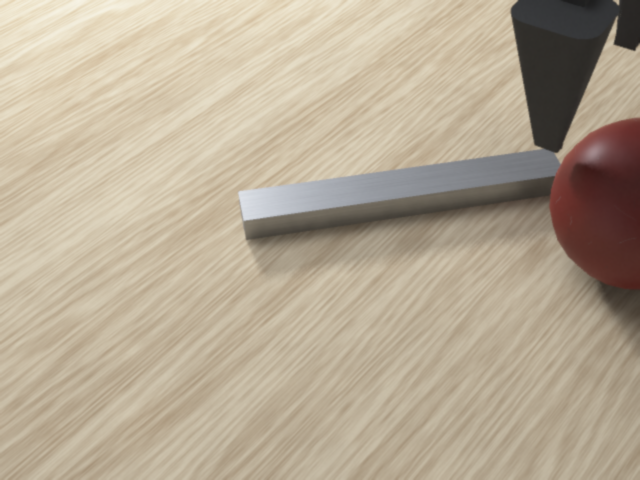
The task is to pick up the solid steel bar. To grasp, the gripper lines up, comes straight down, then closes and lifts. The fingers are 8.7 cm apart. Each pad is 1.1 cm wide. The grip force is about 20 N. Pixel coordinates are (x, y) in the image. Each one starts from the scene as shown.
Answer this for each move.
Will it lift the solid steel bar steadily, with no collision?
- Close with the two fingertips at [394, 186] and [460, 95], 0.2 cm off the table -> No.
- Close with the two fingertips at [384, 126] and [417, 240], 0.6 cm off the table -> Yes.
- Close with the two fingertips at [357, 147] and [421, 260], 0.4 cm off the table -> Yes.
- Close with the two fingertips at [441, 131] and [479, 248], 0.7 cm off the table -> Yes.
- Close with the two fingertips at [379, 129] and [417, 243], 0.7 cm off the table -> Yes.
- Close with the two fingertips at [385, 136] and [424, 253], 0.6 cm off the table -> Yes.
